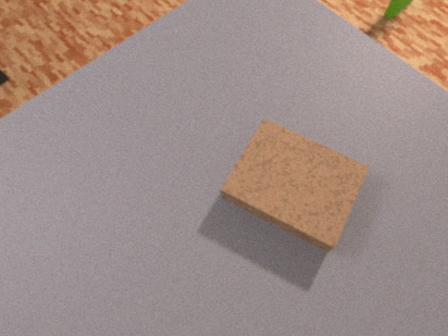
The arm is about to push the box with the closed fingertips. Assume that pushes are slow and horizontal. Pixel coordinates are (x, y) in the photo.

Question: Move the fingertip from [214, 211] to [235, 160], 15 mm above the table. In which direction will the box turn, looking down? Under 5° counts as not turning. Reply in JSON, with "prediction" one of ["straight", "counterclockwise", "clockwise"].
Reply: {"prediction": "clockwise"}
